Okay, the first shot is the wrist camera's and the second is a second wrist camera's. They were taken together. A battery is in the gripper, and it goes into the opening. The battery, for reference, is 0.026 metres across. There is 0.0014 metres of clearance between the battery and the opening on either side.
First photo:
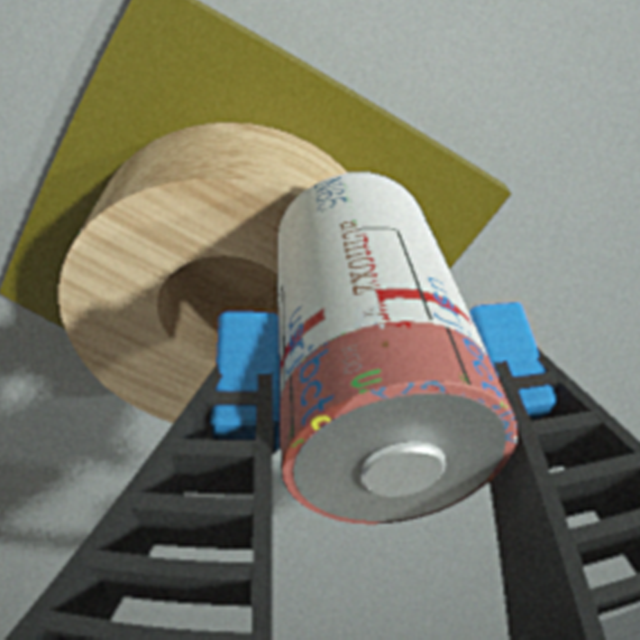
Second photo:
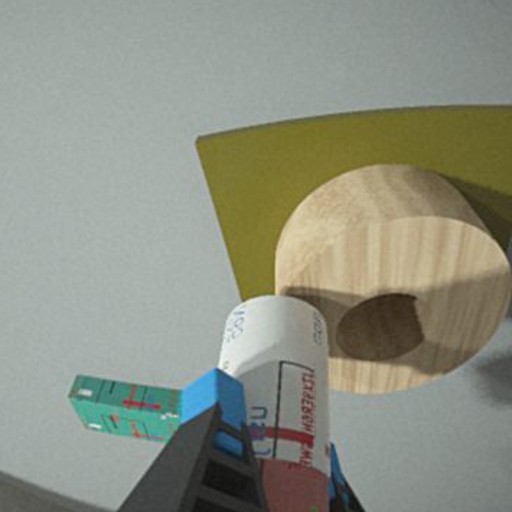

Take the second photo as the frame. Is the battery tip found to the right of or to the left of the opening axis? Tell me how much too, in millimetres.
left, 29.2 mm
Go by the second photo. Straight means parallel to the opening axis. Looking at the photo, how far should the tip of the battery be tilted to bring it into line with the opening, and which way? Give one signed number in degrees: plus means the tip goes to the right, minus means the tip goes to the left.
-2°
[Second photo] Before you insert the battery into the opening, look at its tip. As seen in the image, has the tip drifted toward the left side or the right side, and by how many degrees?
The right side, 2 degrees
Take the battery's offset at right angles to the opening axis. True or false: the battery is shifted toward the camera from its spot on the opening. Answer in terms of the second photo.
True
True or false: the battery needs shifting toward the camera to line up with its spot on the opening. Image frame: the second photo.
False
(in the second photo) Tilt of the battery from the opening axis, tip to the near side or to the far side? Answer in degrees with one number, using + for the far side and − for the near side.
0
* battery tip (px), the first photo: (351, 238)
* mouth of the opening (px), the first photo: (227, 313)
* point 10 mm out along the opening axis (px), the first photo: (222, 347)
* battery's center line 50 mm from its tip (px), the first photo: (402, 465)
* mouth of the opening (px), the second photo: (385, 330)
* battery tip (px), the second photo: (276, 330)
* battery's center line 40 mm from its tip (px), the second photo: (263, 481)
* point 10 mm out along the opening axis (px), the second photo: (391, 359)
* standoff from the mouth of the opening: 4.0 mm
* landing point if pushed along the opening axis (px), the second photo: (276, 319)
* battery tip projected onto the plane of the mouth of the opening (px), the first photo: (349, 227)
